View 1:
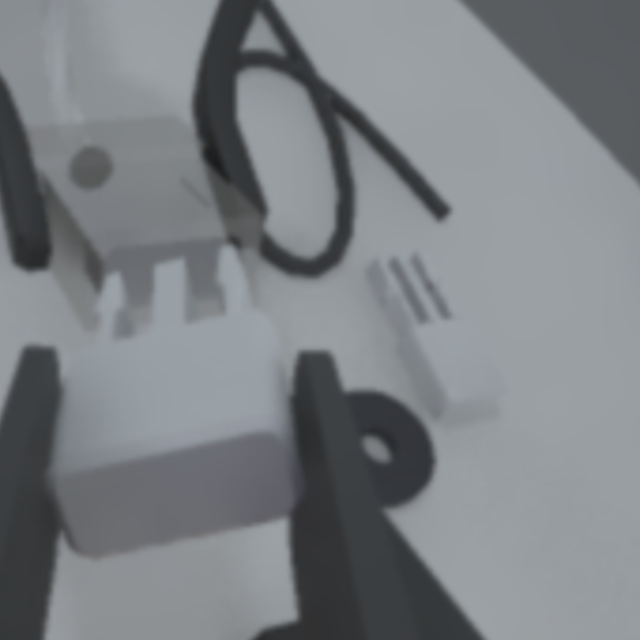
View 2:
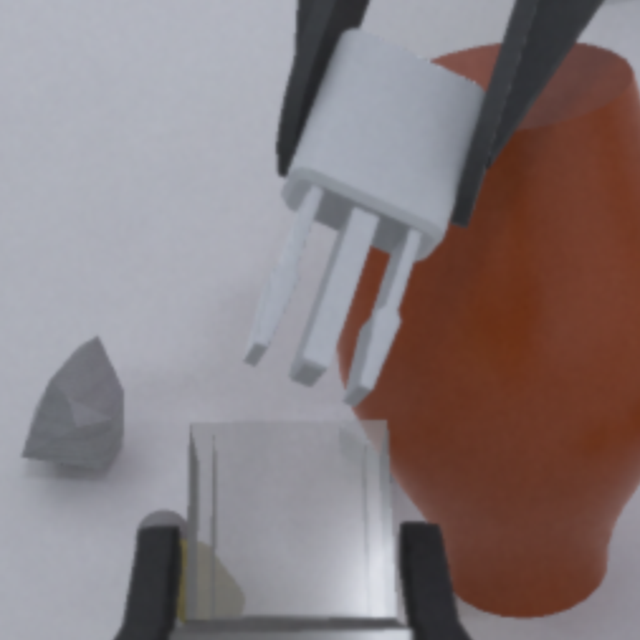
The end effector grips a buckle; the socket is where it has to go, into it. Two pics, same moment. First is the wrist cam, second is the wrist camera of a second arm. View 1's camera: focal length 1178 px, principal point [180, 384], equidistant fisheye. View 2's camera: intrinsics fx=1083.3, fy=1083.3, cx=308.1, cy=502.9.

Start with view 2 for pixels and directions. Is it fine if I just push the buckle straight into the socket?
Not yet. Tilt the buckle's back end 19° left and 3° to the far side, pivoting on its tip. Roll it 15° clockwise, as seen from its back end. Shift the buckle 2.3 mm left and 1.8 mm to the far side. Then guide it straight in.
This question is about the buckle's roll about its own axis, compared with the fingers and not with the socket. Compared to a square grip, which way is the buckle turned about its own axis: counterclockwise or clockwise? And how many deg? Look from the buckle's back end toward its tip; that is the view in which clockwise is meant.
counterclockwise, 15°
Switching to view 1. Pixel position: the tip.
[177, 288]
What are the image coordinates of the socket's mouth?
[173, 273]
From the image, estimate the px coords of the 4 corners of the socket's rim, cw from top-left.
[103, 249], [243, 234], [240, 295], [103, 312]
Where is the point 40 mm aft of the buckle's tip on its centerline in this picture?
[175, 463]
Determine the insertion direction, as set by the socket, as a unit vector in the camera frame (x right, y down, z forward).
[-0.32, -0.47, 0.82]
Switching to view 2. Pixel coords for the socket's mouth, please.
[288, 443]
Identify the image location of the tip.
[306, 375]
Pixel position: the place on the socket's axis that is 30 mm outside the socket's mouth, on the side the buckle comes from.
[286, 229]
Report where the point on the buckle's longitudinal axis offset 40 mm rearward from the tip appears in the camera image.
[398, 106]
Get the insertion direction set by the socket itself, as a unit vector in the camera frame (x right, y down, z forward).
[0.02, 0.94, -0.34]
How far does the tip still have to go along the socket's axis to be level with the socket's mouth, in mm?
8.1 mm
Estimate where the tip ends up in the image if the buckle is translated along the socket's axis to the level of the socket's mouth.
[307, 437]
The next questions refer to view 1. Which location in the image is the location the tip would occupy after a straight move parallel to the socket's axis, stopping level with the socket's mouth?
[156, 261]
